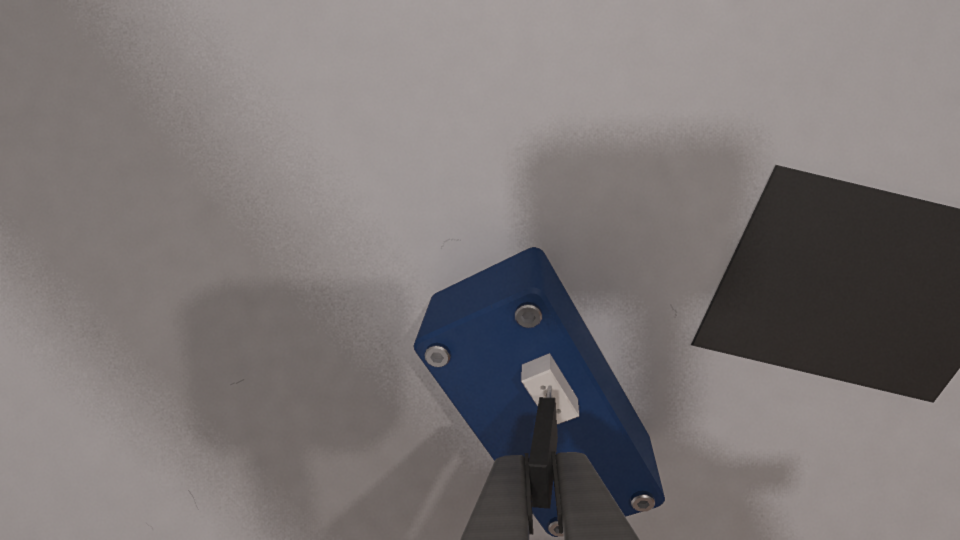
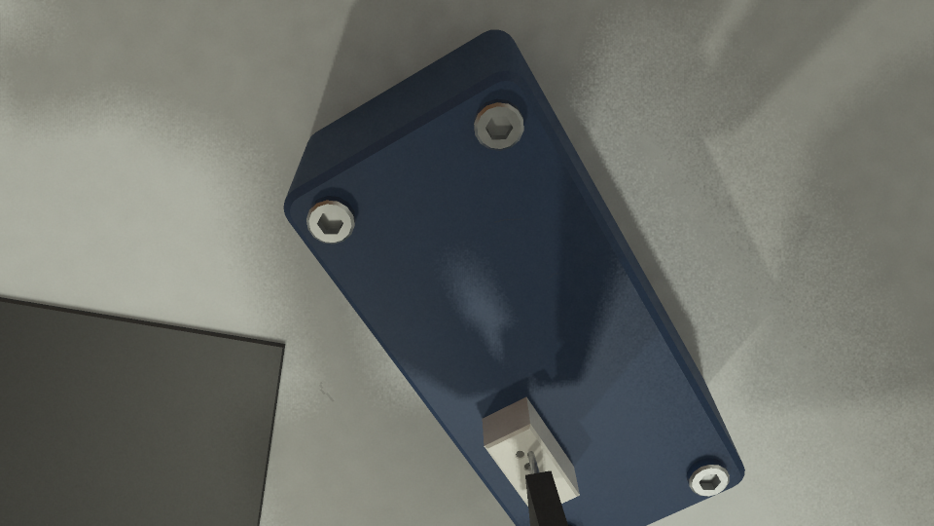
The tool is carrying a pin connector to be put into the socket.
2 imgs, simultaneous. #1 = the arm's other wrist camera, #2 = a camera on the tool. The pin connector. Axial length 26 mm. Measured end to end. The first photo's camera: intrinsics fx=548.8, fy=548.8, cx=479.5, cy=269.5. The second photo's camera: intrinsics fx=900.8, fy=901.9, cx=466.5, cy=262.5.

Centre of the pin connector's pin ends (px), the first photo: (550, 400)
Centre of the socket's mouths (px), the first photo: (550, 399)
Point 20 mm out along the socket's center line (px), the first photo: (552, 464)
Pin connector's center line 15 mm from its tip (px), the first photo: (544, 445)
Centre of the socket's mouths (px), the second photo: (532, 473)
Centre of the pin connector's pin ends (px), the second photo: (532, 474)
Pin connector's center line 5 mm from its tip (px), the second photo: (539, 498)
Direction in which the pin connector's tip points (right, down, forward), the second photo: [-0.12, -0.46, 0.88]
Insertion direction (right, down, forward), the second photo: [-0.03, -0.45, 0.89]
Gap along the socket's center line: 0.3 mm
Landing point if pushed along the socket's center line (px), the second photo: (532, 473)
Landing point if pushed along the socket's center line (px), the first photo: (550, 399)
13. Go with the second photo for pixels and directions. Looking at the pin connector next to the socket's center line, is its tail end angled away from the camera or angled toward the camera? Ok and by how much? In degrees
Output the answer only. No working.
1° away
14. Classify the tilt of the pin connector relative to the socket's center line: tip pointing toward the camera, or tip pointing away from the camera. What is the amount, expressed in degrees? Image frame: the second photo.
1° toward
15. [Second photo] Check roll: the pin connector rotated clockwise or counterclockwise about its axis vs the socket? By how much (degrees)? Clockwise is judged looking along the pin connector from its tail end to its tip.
24° clockwise
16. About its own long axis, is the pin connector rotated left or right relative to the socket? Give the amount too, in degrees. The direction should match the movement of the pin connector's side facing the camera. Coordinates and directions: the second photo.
24° right
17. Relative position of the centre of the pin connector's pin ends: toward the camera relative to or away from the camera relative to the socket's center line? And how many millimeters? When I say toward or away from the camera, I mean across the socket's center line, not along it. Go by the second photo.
0.0 mm
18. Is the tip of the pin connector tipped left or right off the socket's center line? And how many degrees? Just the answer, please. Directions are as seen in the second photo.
6° left
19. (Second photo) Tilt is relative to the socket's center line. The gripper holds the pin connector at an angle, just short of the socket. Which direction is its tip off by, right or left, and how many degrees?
Left, 6 degrees
